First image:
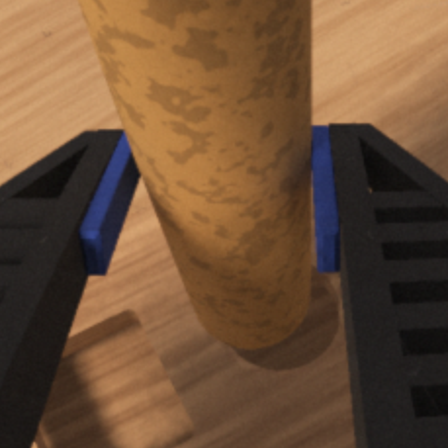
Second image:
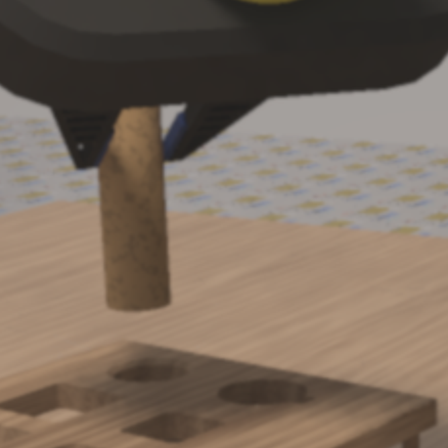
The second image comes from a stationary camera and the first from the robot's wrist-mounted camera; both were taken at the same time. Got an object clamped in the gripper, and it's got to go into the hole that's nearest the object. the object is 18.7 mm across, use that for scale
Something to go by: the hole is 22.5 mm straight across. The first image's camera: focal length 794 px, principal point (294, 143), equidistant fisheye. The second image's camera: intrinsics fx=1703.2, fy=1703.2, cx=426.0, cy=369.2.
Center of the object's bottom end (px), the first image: (250, 292)
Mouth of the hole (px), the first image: (279, 309)
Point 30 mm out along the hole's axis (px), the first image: (273, 244)
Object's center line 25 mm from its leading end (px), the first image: (238, 225)
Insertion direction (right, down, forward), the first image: [0.02, 0.51, 0.86]
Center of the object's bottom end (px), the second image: (138, 303)
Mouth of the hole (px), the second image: (150, 369)
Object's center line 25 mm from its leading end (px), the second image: (133, 219)
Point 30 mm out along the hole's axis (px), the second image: (145, 271)
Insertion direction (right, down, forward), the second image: [0.01, 0.96, 0.28]
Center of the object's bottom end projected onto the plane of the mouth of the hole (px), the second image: (143, 375)
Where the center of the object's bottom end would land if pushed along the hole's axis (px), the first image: (258, 332)
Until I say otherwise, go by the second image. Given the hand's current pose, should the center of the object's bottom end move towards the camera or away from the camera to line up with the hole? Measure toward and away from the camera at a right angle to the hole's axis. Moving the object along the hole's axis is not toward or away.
Away
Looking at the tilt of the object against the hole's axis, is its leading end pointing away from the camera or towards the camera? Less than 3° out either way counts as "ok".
ok
